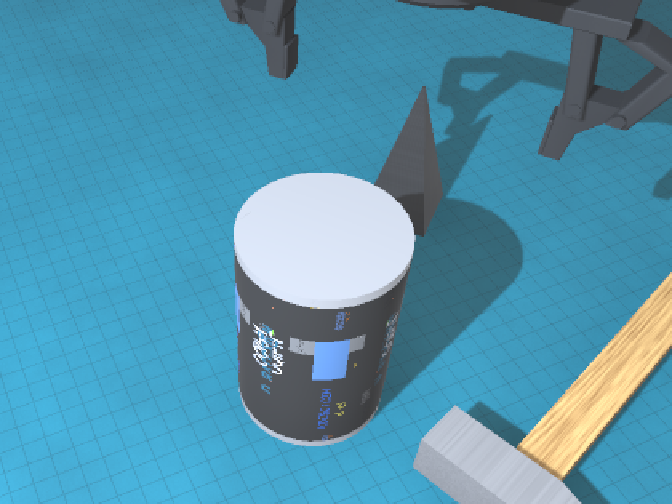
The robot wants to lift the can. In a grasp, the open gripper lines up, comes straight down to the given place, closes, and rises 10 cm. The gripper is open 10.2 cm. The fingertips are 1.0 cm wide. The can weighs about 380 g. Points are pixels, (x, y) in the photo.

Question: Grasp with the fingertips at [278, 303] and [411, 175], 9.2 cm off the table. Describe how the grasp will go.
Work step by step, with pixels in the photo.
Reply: Way in: a finger hits the can at [287, 280].
Answer: A finger hits the can on the way in.
